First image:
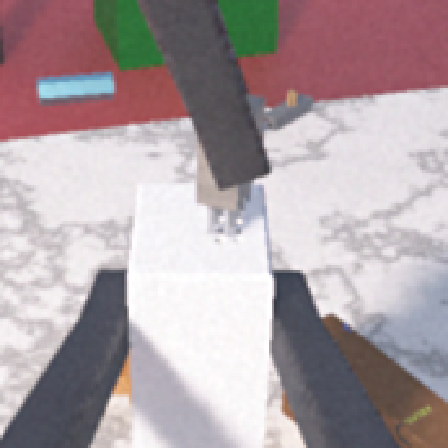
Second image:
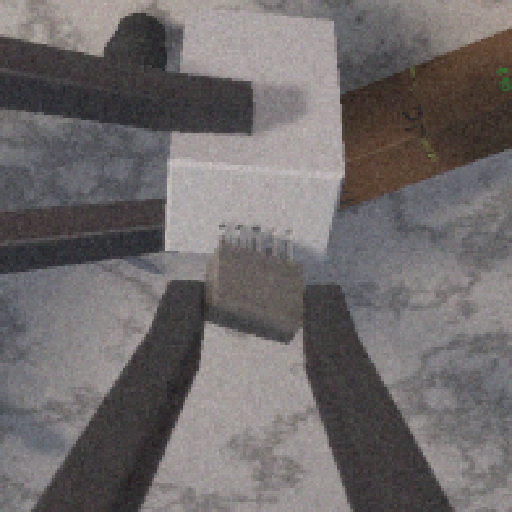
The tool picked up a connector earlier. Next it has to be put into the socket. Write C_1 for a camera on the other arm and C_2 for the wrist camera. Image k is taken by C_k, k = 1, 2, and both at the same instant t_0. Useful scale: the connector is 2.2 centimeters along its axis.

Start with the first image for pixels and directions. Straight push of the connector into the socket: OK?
Not yet. Roll the connector 17 degrees anticlockwise, as seen from its rear end. Then guide it straight in.
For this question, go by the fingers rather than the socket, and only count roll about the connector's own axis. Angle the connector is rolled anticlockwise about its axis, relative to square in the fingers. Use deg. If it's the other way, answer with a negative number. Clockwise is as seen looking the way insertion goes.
-22
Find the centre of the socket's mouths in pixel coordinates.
(229,221)
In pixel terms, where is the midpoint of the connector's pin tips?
(229,216)
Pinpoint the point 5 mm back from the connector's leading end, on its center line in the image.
(229,194)
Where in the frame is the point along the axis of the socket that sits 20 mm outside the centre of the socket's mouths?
(231,130)
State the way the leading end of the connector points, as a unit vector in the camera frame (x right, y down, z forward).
[0.02, 0.88, 0.48]
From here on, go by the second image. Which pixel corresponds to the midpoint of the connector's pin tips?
(256,239)
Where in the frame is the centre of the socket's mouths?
(256,235)
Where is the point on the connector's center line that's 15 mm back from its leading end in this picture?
(254,294)
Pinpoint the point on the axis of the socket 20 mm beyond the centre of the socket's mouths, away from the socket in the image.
(254,307)
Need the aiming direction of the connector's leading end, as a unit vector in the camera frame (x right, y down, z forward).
[0.06, -0.70, 0.71]
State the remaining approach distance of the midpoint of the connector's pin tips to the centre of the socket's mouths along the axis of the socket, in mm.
1.2 mm
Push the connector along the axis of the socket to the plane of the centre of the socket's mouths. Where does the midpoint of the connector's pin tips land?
(256,235)
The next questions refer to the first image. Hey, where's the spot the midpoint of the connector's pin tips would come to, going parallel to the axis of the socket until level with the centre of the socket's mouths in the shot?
(229,221)
